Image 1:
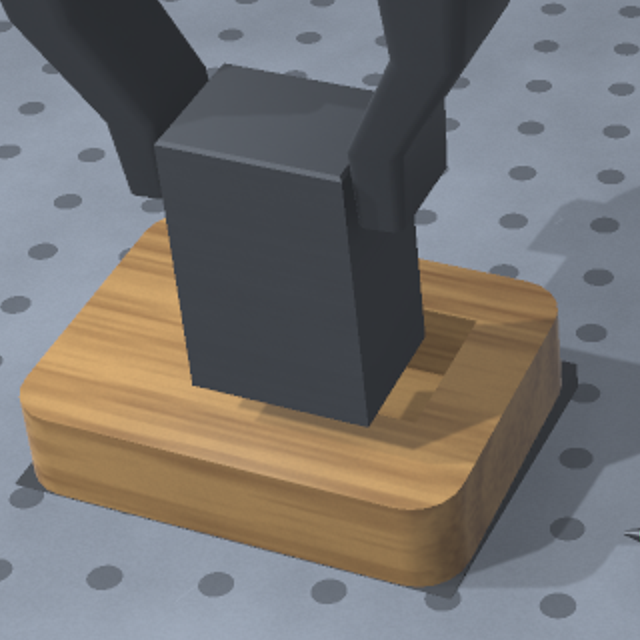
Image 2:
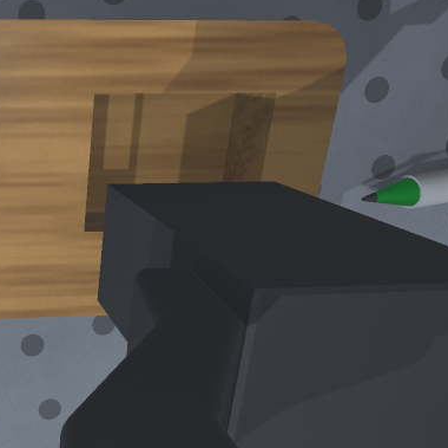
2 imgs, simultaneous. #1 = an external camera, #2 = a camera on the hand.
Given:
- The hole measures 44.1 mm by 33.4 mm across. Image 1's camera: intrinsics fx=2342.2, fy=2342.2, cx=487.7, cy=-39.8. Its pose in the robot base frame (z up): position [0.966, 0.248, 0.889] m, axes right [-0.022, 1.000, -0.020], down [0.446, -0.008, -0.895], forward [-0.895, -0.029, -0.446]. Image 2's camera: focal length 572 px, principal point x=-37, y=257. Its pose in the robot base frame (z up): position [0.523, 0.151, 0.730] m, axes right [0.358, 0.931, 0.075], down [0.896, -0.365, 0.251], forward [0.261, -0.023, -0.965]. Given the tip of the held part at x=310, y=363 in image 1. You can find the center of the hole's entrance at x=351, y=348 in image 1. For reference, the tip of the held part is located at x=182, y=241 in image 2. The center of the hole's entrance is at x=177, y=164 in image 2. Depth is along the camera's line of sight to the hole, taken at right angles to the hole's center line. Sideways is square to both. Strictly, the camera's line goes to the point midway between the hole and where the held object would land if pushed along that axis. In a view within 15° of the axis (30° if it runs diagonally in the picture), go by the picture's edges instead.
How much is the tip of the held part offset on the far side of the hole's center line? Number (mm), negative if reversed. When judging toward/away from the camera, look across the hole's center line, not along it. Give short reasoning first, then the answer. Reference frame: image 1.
Image 1: leading end at x=310, y=363, hole at x=351, y=348
Image 2: leading end at x=182, y=241, hole at x=177, y=164
Let g be the gap along the axis, d the offset away from image 1's camera, and s the offset to the right in image 1
s ≈ -8.9 mm
In image 1 it looks -1.9 mm out along the axis: 0.76 g + 0.65 d + 0.01 s = -1.9
In image 2 it looks 9.4 mm out along the axis: 0.45 g - 0.71 d + 0.54 s = 9.4
Solving: g = 9.6 mm, d = -14.0 mm
So: -14.0
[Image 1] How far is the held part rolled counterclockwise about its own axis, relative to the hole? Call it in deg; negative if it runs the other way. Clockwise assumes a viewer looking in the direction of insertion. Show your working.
Across its leading end, its midline runs from x=228, y=344 to x=394, y=383
Matched to the hole, that would run from x=228, y=344 to x=394, y=383
So it's rolled about 0°
So: 0
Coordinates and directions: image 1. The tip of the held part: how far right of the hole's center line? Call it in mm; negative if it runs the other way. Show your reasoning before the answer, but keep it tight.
Leading end at x=310, y=363, hole at x=351, y=348
Gap along the axis ≈ 9.5 mm
Pushed straight in, it lands at x=314, y=398
Its miss has a component of 42.5 px left
Scale that way ≈ 4.78 px/mm
Offset = 42.5 / 4.78 = 8.9 mm
So: -8.9
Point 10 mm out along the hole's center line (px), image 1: x=347, y=312
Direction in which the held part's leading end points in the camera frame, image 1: [0.06, 0.85, 0.52]
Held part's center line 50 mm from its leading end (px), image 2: x=320, y=341
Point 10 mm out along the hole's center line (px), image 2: x=196, y=172
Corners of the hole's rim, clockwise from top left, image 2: x=94, y=93, x=276, y=92, x=252, y=228, x=83, y=231
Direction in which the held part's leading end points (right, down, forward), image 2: [-0.07, -0.34, 0.94]
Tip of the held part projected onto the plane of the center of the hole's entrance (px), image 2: x=165, y=229
